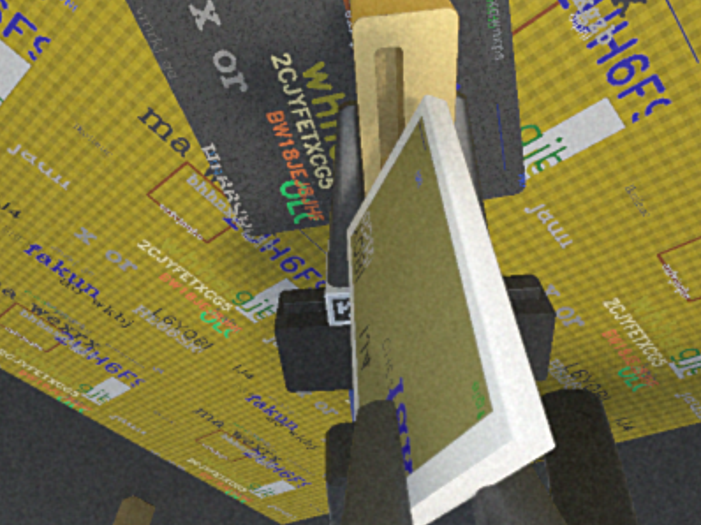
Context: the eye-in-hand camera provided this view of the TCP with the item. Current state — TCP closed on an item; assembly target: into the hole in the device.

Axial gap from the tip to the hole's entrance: 27.8 mm
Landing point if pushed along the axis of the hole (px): (384, 127)
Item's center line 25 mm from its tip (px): (400, 238)
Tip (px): (391, 173)
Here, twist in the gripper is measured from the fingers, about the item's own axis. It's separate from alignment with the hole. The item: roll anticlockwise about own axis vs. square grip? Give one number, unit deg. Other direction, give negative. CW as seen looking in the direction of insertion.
-26
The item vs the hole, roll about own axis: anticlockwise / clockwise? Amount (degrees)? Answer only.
26° clockwise
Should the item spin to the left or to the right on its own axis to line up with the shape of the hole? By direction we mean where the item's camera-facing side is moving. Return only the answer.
Left
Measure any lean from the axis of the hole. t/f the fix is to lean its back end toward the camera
true
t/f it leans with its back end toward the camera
false
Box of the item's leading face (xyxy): [346, 93, 448, 236]
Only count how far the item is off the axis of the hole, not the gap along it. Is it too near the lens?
Yes
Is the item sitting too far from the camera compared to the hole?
No
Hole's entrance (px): (391, 129)
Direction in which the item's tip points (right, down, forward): [0.01, -0.68, 0.73]
